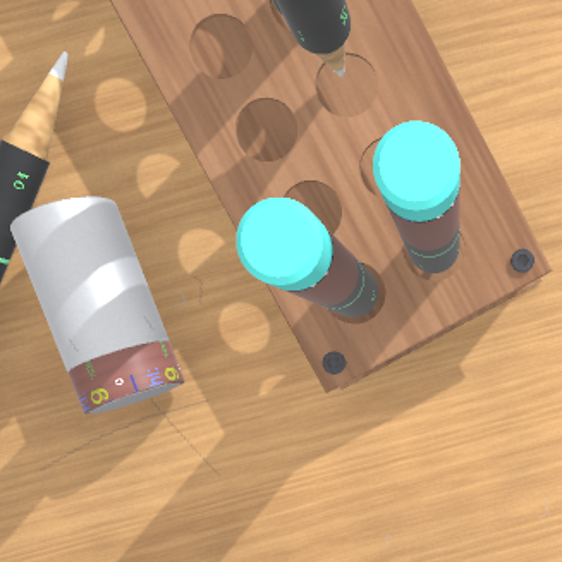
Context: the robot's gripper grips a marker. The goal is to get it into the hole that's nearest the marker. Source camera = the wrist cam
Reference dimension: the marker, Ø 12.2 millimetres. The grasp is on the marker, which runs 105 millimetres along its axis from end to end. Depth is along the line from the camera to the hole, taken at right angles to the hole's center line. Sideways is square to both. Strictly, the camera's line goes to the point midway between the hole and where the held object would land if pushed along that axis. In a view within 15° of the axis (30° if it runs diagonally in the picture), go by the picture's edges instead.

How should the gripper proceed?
Shift the marker 2.7 mm toward the camera. Then push it straight in.

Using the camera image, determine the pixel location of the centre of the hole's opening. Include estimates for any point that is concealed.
(346, 85)

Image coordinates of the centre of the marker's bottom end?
(341, 74)

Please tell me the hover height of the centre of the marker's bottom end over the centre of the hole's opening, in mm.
0.2 mm

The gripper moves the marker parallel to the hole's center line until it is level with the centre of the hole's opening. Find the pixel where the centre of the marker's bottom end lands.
(341, 74)

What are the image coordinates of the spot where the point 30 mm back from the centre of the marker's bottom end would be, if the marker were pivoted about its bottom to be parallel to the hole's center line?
(318, 18)
